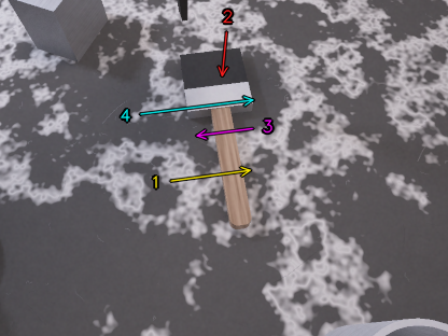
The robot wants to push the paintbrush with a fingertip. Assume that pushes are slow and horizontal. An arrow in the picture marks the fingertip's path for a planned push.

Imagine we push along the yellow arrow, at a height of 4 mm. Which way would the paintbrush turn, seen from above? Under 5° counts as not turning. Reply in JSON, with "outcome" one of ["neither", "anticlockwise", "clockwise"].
{"outcome": "anticlockwise"}

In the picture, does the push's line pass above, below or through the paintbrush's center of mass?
Below it

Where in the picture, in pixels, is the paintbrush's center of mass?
[220, 109]

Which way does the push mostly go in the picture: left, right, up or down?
right

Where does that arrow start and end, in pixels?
From [171, 180] to [249, 170]
